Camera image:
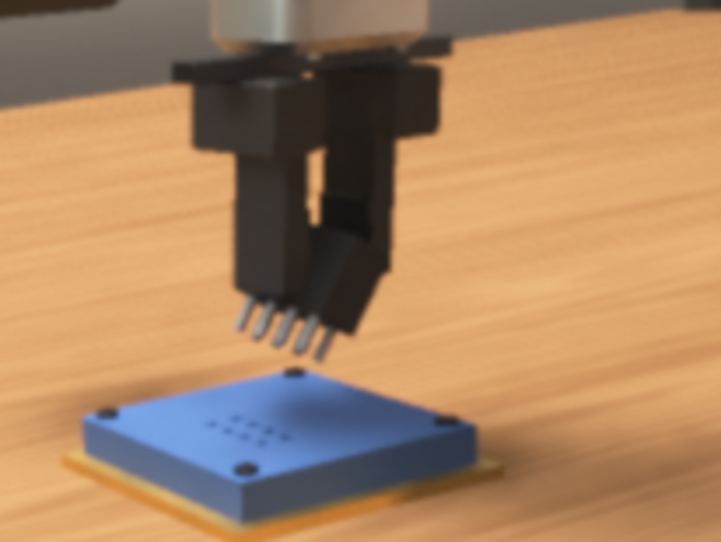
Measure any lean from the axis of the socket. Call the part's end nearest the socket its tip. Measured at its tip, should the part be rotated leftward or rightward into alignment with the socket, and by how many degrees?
Rightward, 27°
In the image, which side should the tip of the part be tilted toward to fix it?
Right
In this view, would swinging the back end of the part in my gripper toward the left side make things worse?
No
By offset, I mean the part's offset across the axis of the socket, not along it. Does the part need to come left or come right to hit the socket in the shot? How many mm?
Left, 8.2 mm
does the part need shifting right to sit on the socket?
no
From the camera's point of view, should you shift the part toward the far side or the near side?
The near side
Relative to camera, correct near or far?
Near
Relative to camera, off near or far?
Far
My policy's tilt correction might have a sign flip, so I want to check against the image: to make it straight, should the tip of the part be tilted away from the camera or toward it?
The tip should be tilted away from the camera.
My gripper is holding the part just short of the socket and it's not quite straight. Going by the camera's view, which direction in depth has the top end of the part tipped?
Away from the camera
